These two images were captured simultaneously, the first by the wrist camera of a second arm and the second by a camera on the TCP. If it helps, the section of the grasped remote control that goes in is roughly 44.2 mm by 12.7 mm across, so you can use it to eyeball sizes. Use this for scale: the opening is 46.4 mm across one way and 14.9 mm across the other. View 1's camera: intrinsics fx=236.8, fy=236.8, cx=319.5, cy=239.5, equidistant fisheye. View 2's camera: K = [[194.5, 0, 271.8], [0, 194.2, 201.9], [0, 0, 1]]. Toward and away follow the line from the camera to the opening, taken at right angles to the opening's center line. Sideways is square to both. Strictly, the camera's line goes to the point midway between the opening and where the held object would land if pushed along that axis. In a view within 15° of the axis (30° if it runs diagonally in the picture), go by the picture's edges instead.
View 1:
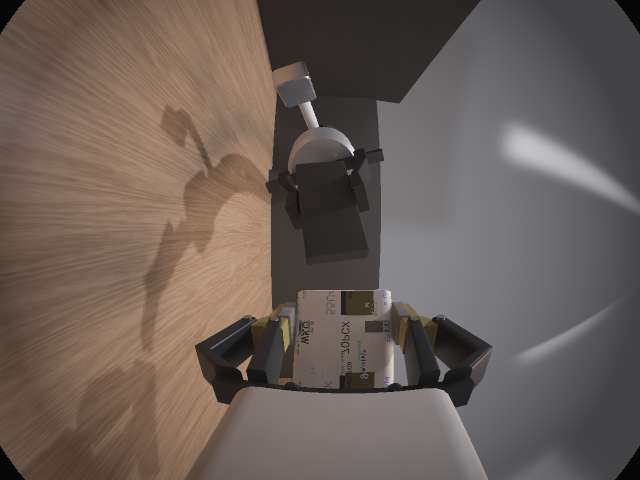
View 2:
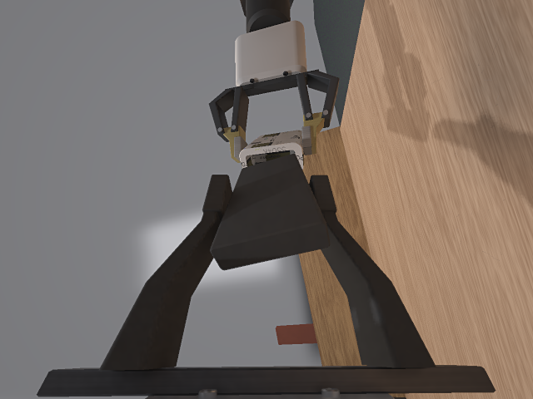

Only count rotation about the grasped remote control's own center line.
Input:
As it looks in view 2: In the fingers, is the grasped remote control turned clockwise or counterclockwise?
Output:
counterclockwise
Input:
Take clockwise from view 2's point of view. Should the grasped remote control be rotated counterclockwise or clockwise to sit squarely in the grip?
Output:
clockwise
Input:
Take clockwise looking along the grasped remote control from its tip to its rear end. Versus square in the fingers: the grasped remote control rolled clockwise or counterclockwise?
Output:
clockwise
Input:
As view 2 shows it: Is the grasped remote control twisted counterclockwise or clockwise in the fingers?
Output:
counterclockwise
